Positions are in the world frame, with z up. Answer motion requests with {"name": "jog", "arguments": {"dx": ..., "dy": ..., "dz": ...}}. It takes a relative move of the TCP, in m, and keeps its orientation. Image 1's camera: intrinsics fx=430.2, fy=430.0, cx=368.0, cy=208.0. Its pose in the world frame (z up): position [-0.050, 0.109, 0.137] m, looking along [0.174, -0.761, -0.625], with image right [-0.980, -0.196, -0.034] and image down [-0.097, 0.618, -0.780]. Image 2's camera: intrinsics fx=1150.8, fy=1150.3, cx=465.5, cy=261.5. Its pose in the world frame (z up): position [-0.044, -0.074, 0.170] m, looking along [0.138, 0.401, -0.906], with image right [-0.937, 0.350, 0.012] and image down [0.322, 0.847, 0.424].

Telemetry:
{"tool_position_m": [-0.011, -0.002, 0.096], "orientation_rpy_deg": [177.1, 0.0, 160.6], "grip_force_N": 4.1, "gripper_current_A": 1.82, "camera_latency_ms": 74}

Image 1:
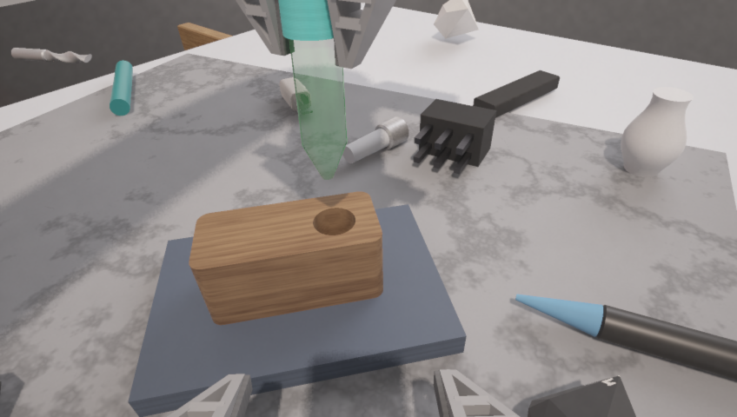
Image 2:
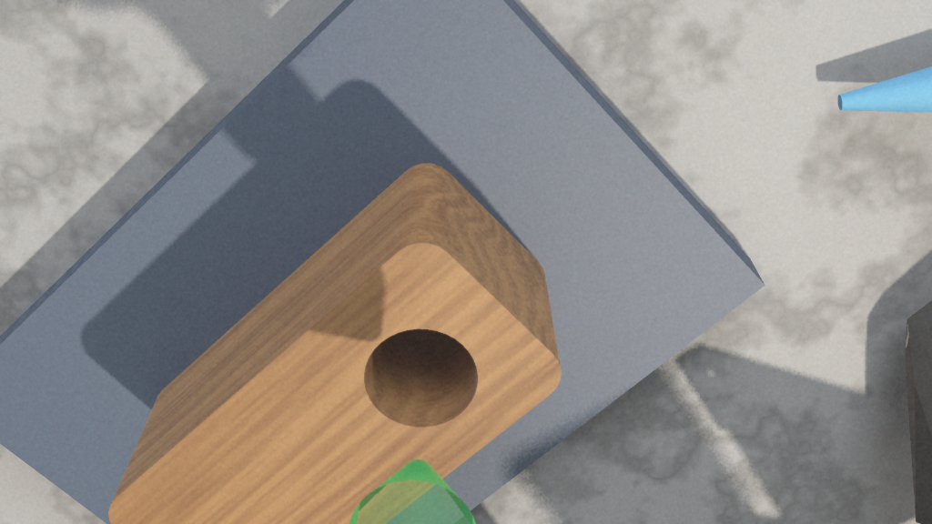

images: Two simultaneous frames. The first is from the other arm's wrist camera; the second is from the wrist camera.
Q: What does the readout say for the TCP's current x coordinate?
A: -0.011 m
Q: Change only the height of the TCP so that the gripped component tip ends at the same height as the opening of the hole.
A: {"name": "jog", "arguments": {"dx": 0.000, "dy": 0.000, "dz": -0.019}}
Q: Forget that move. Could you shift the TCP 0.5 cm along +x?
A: {"name": "jog", "arguments": {"dx": 0.005, "dy": 0.000, "dz": 0.000}}
